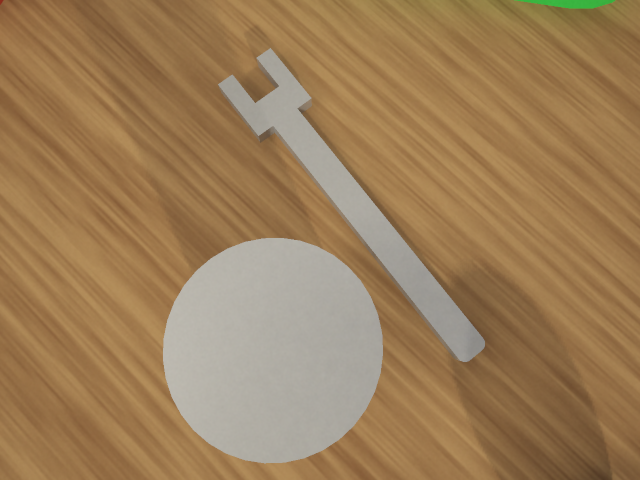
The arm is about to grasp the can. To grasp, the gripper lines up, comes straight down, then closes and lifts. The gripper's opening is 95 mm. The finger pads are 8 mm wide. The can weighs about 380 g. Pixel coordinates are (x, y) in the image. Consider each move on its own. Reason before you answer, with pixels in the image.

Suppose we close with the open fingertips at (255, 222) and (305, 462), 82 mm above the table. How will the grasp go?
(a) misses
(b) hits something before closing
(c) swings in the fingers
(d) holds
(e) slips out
Way in: clear.
The fingers overlap it by 28 mm from their tips.
Width at the pads: 73 mm
Once gripped, the pads press on it head-on.
Weight: about 380 g
Center of mass: (284, 338), 1 mm horizontally from the middle of where it's gripped
The pads can hold that.
Answer: d

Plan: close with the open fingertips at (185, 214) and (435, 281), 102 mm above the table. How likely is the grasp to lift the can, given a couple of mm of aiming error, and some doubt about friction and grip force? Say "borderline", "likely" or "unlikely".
Way in: clear.
The fingers overlap it by 8 mm from their tips.
They meet a corner or a slope.
That's too steep for friction to hold.
Answer: unlikely

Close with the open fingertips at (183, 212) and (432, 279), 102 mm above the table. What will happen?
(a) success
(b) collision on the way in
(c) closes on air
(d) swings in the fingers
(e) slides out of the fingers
Way in: clear.
The fingers overlap it by 8 mm from their tips.
They meet a corner or a slope.
That's too steep for friction to hold.
Answer: e

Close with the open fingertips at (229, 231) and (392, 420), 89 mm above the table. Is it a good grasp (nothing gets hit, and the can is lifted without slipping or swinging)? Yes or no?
Way in: clear.
The fingers overlap it by 21 mm from their tips.
Width at the pads: 70 mm
Once gripped, the pads press on it about 10° from head-on.
Weight: about 380 g
Center of mass: (284, 338), 14 mm horizontally from the middle of where it's gripped
The pads can hold that.
Answer: Yes

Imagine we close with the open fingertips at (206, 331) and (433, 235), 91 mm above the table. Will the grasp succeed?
Way in: a finger hits the can at (194, 344).
Answer: No

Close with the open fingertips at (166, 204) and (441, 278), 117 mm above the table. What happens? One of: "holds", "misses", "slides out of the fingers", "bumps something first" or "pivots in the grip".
Way in: clear.
Between the pads: nothing. They close 7 mm short of it.
Answer: misses
